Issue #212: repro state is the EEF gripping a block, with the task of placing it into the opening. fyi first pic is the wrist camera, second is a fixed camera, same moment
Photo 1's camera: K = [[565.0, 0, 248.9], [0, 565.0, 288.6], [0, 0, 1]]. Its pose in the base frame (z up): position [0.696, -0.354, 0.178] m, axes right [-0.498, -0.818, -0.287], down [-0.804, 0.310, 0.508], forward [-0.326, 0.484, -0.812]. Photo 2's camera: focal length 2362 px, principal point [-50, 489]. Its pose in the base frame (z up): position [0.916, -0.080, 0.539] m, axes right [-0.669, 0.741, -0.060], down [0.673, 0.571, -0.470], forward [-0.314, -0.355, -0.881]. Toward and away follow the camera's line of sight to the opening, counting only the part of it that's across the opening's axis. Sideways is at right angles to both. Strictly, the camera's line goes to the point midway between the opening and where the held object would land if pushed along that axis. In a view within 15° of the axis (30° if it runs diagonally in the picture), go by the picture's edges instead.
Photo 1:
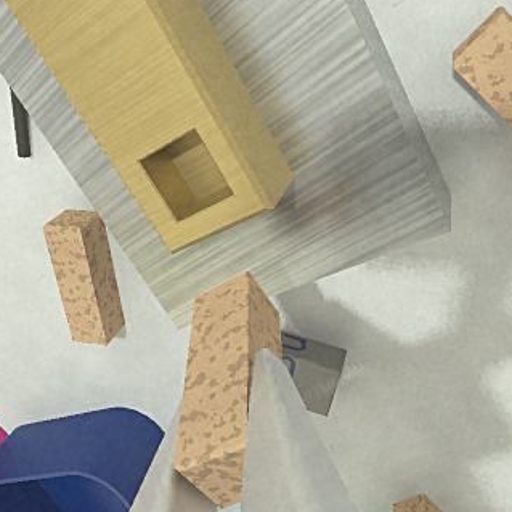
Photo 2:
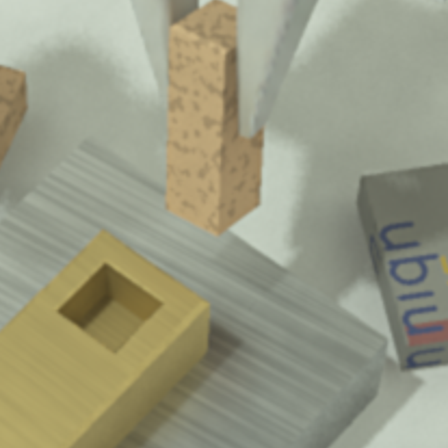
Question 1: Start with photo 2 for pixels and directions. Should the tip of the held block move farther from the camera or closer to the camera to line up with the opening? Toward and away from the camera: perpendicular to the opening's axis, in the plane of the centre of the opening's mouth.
Closer
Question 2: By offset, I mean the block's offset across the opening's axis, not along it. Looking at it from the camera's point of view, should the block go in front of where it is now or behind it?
front
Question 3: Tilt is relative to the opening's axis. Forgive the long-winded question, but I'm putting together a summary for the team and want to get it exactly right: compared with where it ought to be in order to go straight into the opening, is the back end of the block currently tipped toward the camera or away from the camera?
Away
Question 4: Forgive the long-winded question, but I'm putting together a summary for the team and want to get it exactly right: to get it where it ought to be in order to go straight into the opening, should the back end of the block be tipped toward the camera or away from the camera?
Toward
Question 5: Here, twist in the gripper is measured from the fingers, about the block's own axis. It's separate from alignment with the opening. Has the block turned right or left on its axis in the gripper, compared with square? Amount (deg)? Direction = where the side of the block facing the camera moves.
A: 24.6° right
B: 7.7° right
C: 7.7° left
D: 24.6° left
C
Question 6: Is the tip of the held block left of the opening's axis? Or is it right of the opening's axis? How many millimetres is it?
Right, 24.2 mm
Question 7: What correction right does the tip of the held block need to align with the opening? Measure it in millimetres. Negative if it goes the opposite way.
-24.2
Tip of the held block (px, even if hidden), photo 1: [237, 303]
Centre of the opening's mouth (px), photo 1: [185, 178]
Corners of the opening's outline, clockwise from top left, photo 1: [138, 162], [194, 129], [233, 195], [177, 222]
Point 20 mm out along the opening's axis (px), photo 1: [151, 209]
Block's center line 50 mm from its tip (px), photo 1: [233, 461]
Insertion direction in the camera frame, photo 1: [0.29, -0.51, 0.81]
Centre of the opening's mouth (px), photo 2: [109, 305]
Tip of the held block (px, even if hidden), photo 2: [212, 210]
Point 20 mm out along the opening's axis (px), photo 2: [109, 260]
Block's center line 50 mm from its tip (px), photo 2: [219, 37]
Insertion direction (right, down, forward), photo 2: [0.06, 0.47, 0.88]
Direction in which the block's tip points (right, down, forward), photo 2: [0.05, 0.71, 0.70]
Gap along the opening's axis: 5.0 mm
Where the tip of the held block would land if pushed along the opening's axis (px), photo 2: [212, 221]
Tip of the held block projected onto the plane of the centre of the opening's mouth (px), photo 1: [243, 293]
